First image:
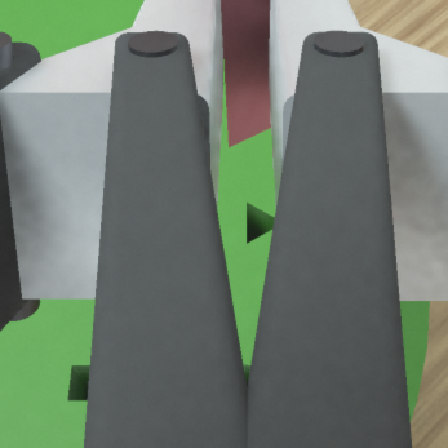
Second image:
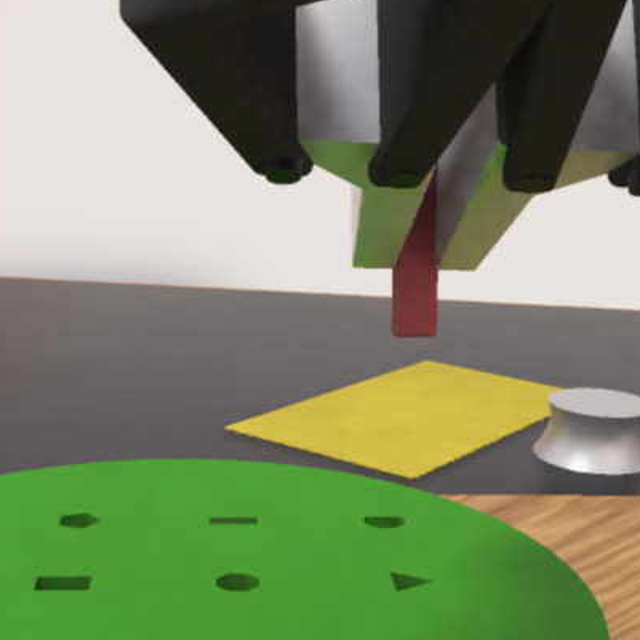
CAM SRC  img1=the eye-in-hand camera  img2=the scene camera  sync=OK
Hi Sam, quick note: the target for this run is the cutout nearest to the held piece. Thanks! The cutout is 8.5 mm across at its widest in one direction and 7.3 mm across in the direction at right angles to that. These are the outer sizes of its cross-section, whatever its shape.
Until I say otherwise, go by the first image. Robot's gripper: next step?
Swing the held piece's tail end 10 degrees towards the camera, pivoting on its tip. Shift the held piece 2.8 mm right and 3.1 mm away from the camera. Then push it straight in.
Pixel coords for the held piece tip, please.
[243, 128]
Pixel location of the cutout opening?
[259, 222]
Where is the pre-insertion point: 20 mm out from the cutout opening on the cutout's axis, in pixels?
[260, 178]
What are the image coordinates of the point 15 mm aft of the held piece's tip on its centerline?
[241, 61]
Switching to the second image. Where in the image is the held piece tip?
[409, 336]
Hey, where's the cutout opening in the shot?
[406, 581]
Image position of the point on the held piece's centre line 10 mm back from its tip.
[410, 272]
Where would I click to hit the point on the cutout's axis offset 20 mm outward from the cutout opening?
[414, 473]
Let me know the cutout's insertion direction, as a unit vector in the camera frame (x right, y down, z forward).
[-0.04, 0.93, 0.37]
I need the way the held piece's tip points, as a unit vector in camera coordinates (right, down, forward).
[-0.01, 0.98, 0.20]
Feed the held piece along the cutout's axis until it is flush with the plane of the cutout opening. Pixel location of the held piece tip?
[393, 588]
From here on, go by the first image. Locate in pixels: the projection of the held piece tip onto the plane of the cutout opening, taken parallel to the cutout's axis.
[244, 237]
